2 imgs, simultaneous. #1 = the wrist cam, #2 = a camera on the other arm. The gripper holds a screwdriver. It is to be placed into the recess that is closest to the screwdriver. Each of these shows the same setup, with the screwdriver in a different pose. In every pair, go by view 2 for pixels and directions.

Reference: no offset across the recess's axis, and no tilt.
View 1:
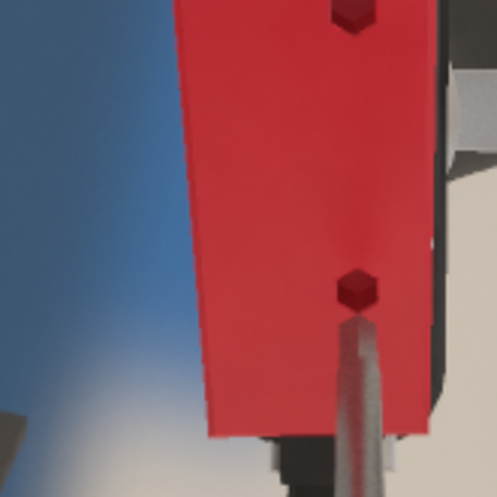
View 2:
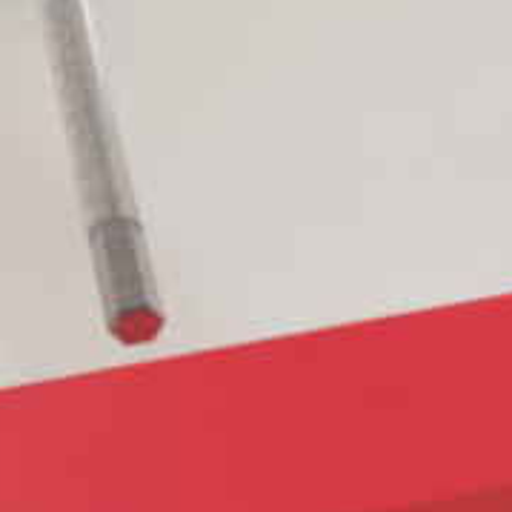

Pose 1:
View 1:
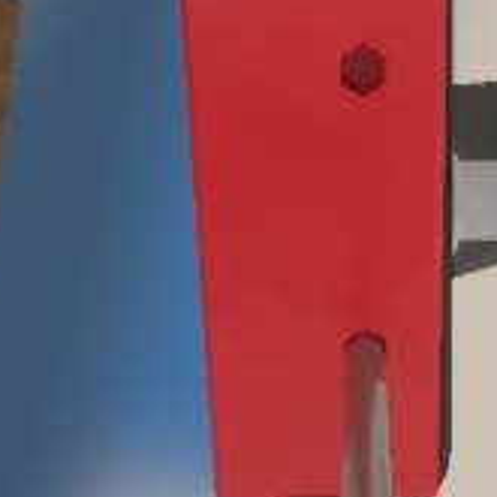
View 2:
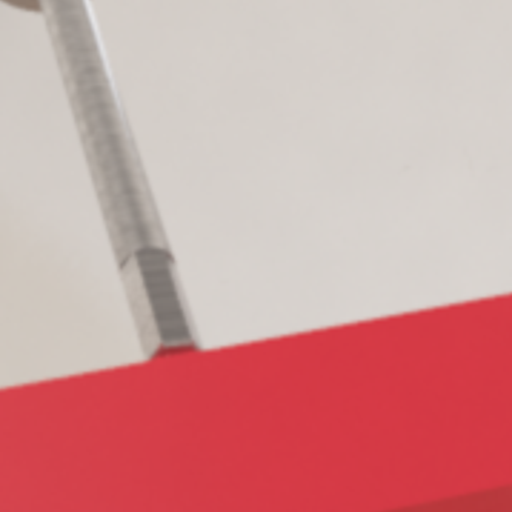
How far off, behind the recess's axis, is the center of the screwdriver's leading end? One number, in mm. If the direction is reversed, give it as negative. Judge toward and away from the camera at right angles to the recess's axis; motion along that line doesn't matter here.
0.2
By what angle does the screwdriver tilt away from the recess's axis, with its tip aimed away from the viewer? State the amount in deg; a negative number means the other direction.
0
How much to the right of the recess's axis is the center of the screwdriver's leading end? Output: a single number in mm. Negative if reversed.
2.1
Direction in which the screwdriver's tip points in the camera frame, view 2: [0.30, 0.72, -0.63]
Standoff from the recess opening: 6.3 mm
